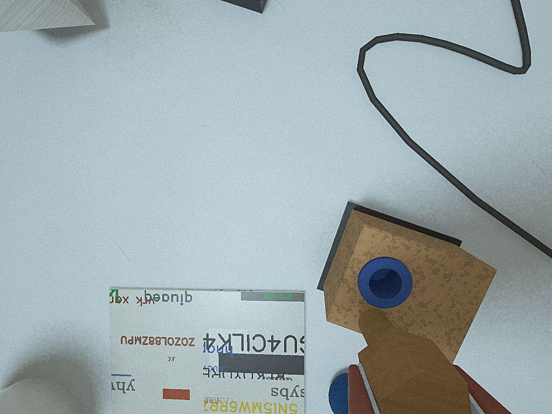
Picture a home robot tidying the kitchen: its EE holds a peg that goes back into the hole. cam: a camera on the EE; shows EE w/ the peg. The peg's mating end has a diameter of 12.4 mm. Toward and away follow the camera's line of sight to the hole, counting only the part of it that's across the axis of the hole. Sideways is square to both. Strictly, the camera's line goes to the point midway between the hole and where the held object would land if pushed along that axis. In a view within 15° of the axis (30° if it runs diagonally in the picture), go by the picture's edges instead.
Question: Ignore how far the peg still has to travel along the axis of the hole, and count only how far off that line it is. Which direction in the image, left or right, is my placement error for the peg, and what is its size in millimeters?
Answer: Left, 11 mm

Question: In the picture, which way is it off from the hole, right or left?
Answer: left

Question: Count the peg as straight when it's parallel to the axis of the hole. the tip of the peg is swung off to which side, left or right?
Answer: left

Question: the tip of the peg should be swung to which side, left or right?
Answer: right

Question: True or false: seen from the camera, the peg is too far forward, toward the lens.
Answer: False

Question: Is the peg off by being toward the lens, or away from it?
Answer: Away from the lens, 12 mm.

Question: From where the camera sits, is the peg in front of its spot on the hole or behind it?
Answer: behind

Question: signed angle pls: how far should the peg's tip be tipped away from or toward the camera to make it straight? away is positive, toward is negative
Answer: +4.0°

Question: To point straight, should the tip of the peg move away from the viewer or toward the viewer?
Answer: away
